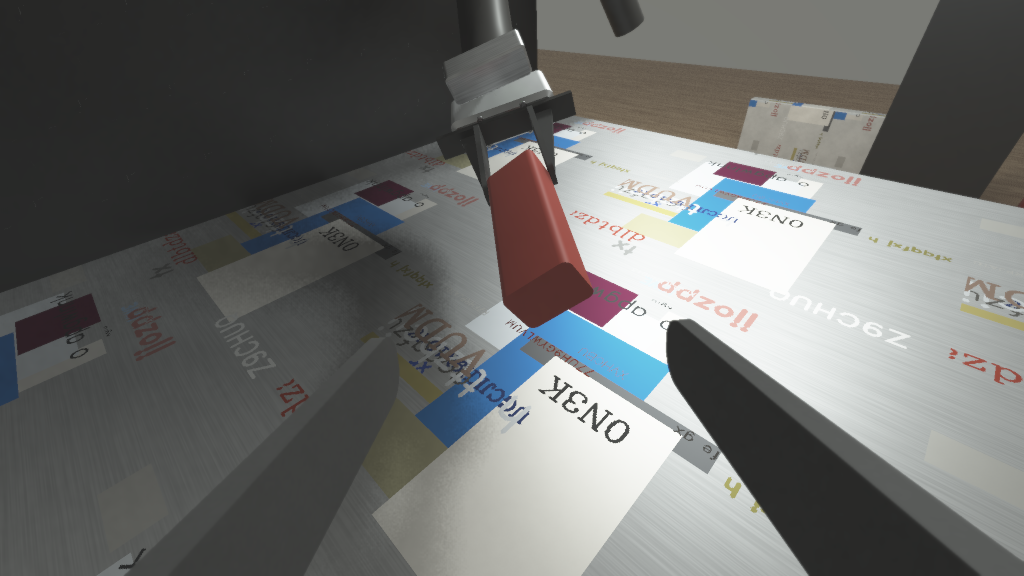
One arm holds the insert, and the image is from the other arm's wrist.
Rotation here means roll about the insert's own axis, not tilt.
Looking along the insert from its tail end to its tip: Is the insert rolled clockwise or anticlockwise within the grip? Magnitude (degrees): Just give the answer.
19° clockwise
